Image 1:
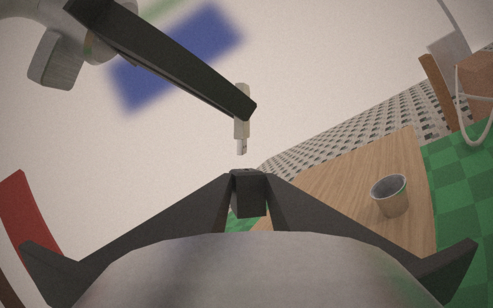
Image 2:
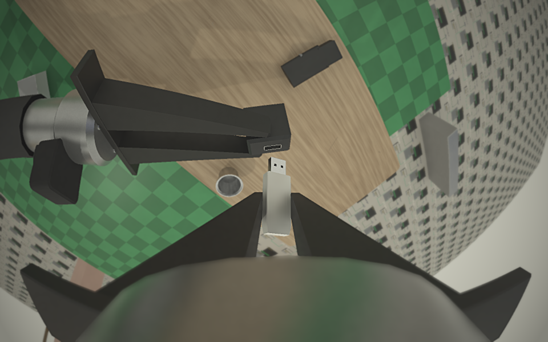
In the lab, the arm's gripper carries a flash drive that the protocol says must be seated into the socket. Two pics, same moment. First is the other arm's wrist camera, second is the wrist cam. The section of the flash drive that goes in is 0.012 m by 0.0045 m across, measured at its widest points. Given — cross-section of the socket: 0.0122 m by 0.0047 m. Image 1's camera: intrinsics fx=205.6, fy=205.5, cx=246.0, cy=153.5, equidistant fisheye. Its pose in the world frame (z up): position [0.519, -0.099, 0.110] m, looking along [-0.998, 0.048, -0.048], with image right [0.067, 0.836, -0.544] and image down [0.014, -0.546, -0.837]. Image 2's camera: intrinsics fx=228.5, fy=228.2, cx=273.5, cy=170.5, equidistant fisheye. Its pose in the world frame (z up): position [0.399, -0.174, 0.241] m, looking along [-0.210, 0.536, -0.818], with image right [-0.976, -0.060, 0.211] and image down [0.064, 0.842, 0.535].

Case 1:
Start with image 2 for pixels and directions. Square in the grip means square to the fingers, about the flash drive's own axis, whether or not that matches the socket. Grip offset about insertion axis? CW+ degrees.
+29°
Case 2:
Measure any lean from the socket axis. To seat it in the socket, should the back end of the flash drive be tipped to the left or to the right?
right
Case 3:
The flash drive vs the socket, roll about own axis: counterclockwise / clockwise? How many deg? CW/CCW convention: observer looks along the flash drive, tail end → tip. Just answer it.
29° clockwise
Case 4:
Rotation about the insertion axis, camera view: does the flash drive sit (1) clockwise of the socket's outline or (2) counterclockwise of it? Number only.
1
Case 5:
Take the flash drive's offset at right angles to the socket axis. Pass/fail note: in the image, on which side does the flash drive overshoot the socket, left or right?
Right
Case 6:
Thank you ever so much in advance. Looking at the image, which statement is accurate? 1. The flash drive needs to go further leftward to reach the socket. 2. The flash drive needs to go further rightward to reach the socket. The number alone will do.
1
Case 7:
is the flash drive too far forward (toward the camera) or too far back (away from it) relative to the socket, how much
too far forward, 2.4 mm
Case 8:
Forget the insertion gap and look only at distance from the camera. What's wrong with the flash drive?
Too close to the camera.
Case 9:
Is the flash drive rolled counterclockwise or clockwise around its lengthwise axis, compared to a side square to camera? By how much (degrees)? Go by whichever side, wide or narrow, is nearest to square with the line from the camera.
Can't tell exactly from this view: probably between 40° clockwise and 12° clockwise. A closer look or another angle would help.
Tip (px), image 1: [242, 153]
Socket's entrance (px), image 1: [246, 169]
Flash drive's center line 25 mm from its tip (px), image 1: [242, 121]
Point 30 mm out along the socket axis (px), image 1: [245, 130]
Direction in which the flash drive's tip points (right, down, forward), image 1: [-0.01, 0.99, 0.17]
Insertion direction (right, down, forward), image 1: [0.03, 1.00, 0.02]
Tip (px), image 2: [277, 159]
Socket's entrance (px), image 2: [272, 147]
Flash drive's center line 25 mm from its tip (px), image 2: [276, 193]
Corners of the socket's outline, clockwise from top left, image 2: [264, 146], [280, 144], [280, 148], [264, 150]
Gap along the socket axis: 12.2 mm
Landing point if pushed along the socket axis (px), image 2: [274, 145]
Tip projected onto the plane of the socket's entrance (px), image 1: [242, 169]
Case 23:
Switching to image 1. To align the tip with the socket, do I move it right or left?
Right
